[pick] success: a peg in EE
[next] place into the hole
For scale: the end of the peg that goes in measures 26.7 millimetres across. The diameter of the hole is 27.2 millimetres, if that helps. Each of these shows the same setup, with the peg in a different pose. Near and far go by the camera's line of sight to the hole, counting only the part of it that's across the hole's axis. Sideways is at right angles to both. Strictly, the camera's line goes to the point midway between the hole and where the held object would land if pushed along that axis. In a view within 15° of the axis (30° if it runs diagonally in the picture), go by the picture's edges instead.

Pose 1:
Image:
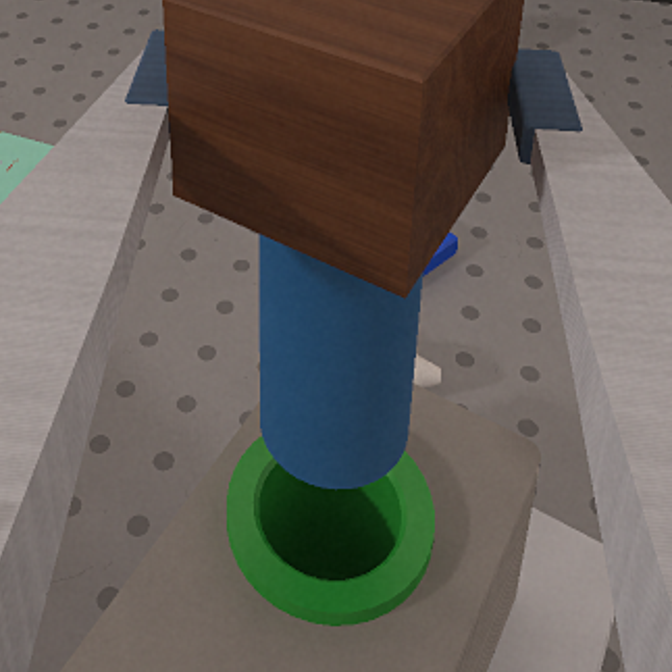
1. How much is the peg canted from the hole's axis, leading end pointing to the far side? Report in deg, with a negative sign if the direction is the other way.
0
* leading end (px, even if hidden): (333, 428)

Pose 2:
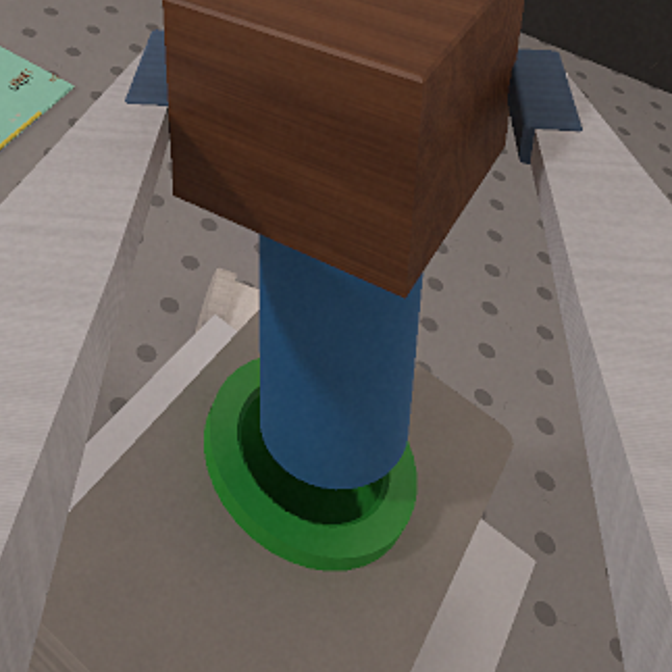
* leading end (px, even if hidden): (333, 428)

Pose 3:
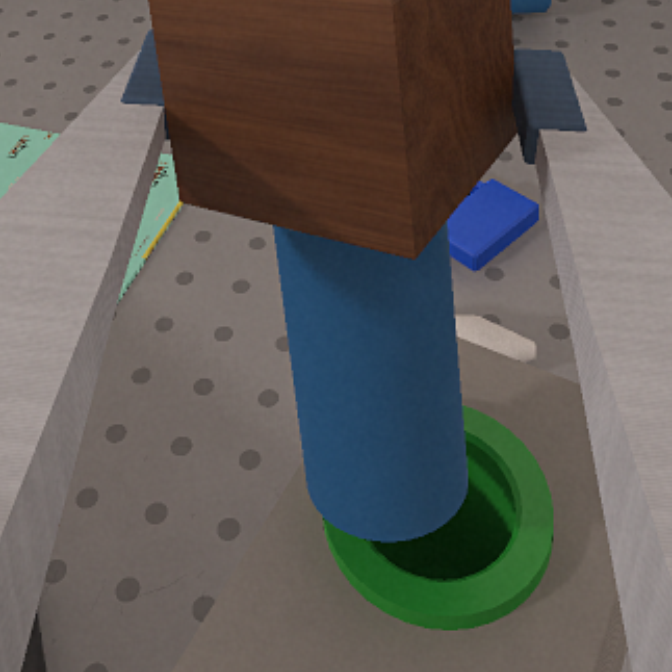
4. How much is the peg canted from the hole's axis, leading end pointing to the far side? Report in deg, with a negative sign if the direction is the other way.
-12
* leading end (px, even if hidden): (387, 484)

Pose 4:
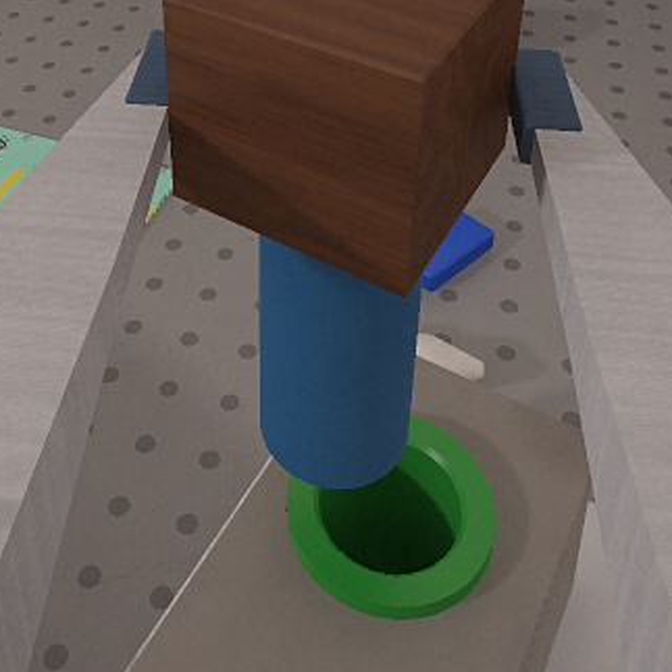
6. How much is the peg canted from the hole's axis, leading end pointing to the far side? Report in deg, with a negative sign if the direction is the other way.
0
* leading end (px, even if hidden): (333, 428)

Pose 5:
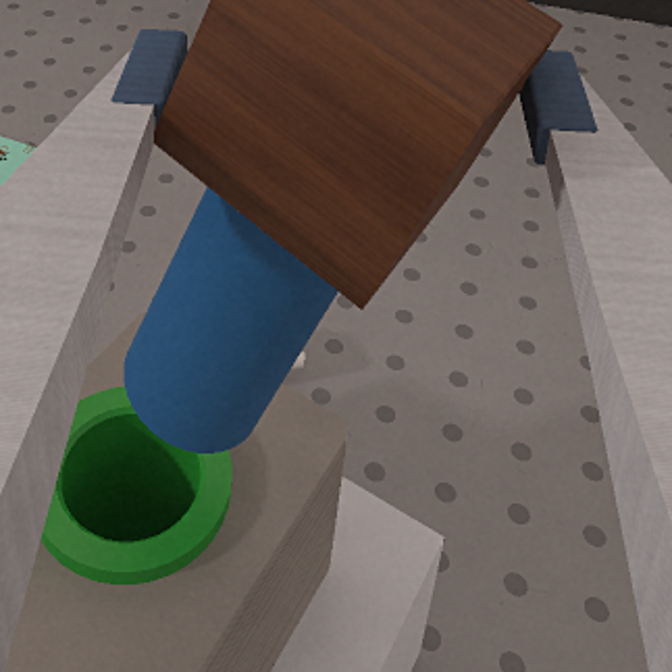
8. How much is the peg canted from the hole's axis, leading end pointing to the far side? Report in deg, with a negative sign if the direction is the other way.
5
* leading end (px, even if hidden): (189, 389)

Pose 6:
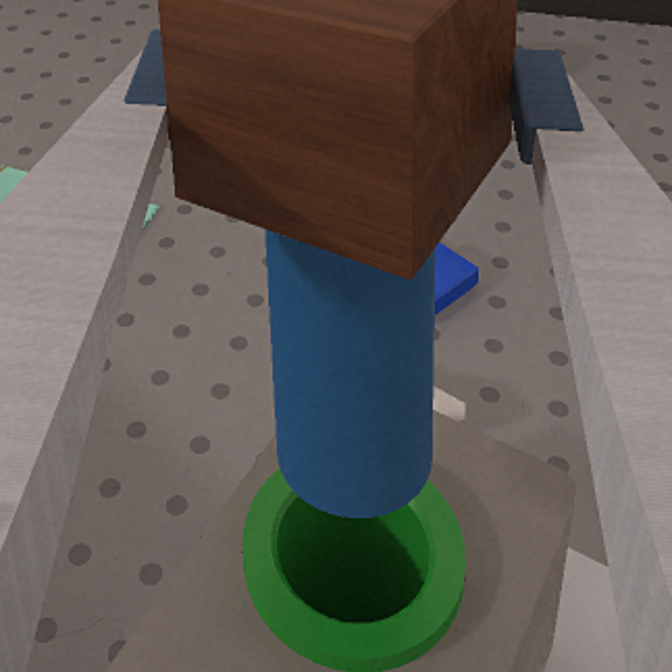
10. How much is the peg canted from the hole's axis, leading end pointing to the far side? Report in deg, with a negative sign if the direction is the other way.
-3
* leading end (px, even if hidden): (353, 458)

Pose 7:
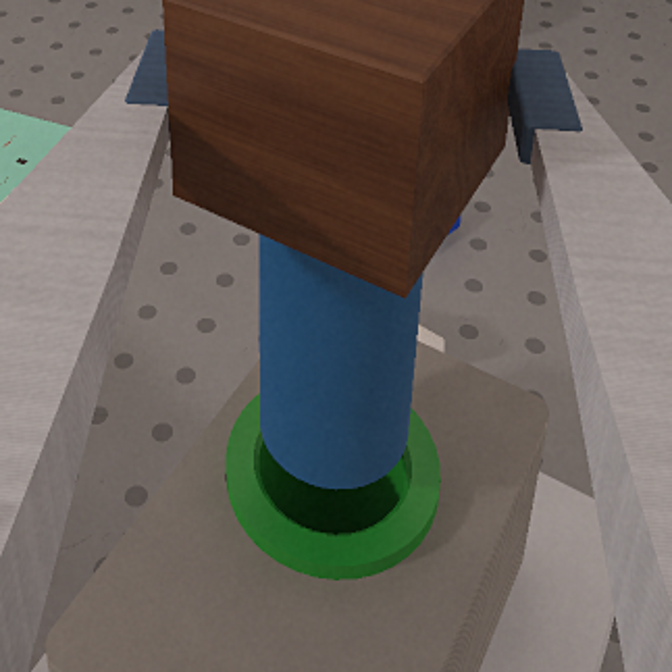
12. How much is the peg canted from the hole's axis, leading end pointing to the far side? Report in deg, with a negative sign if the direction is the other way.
0
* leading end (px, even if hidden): (333, 428)

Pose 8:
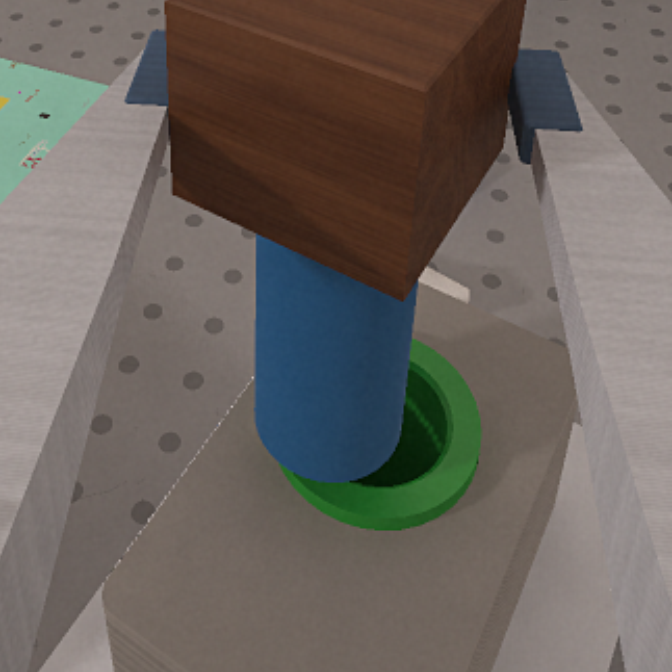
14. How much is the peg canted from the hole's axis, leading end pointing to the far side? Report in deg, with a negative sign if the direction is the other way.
-2
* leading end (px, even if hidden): (327, 421)
